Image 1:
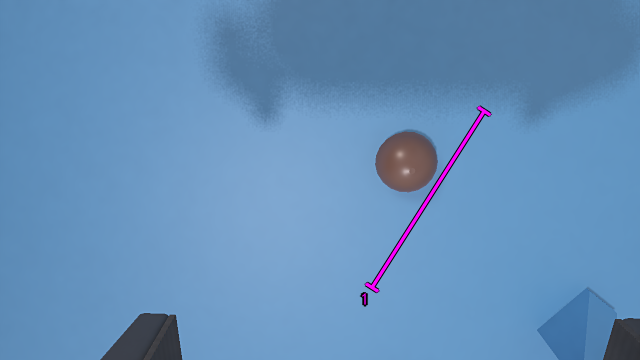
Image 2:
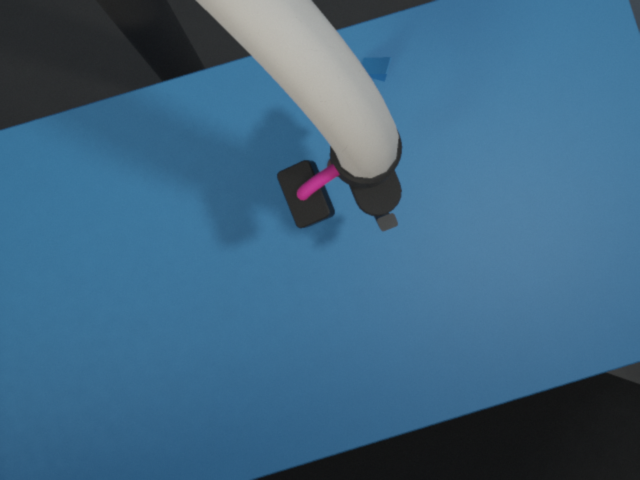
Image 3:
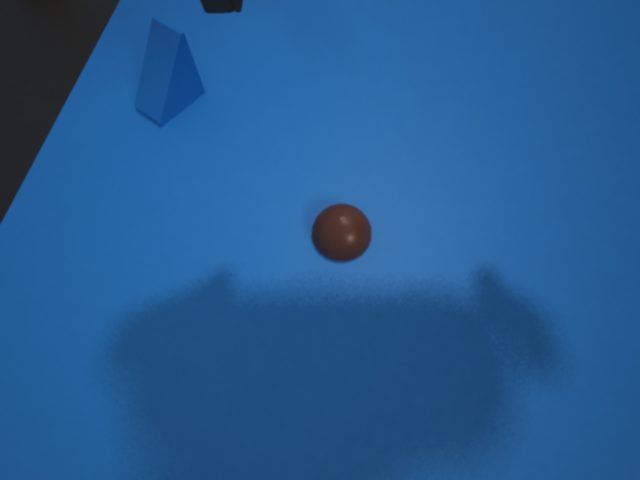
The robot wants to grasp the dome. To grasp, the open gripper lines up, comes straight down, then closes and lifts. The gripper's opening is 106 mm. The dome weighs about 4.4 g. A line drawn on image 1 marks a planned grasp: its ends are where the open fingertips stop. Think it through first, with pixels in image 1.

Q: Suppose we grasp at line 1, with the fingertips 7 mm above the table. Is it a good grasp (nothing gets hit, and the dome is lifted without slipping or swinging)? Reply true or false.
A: Open fingertips: (372, 287) and (484, 111)
Way in: clear.
The fingers overlap it by 5 mm from their tips.
They only catch its edge, so the first finger pushes it aside.
Answer: false
